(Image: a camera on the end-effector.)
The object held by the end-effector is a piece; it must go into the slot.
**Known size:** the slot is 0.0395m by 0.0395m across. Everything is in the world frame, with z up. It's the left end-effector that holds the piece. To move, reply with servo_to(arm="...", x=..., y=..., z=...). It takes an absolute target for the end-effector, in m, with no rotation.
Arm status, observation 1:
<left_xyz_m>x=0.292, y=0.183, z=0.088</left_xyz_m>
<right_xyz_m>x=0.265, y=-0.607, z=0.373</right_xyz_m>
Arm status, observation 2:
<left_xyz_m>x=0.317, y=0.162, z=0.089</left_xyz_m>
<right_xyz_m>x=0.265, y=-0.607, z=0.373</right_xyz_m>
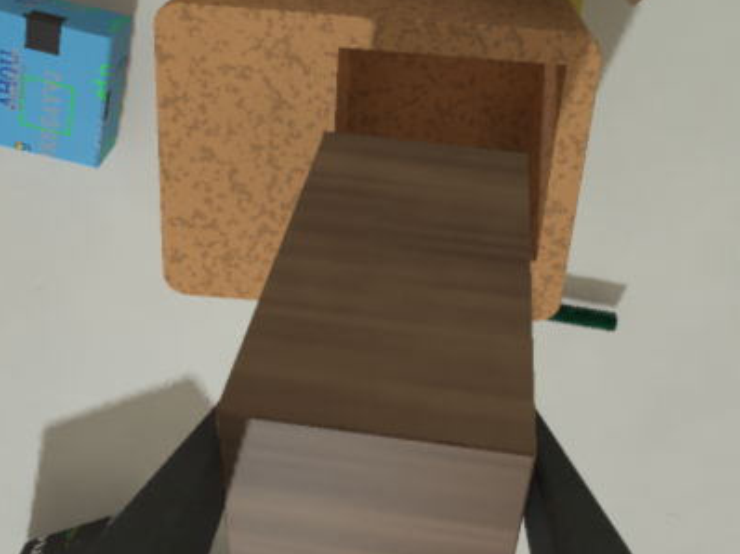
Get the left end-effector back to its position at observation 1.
servo_to(arm="left", x=0.292, y=0.183, z=0.088)
